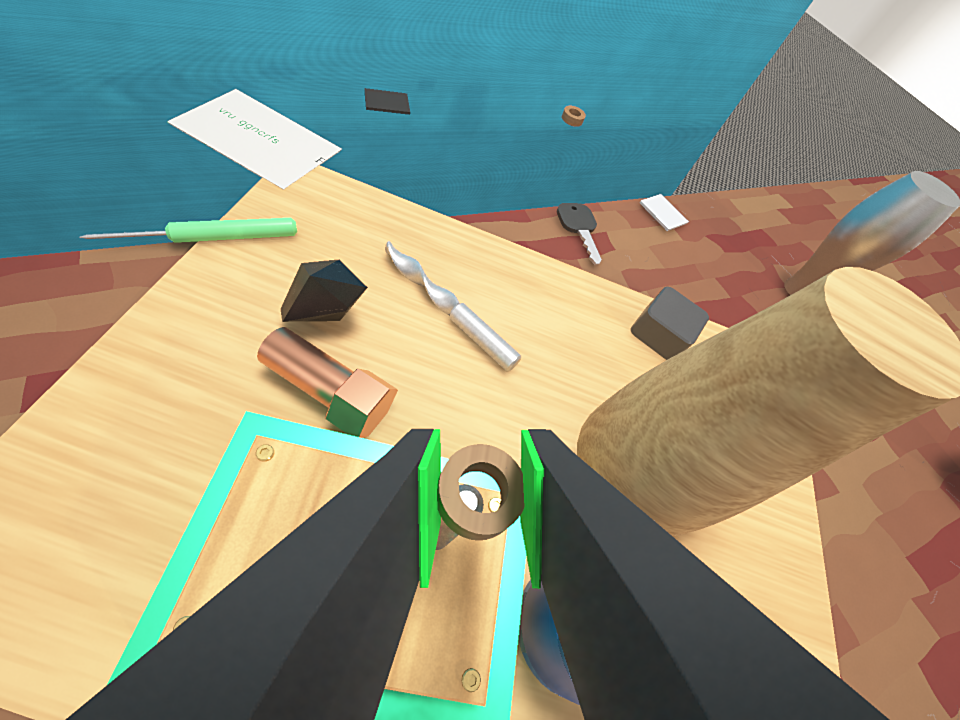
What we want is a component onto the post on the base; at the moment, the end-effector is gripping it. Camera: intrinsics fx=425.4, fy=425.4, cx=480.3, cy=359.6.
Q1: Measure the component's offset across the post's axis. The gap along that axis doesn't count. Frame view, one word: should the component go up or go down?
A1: down
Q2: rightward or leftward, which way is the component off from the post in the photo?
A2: rightward
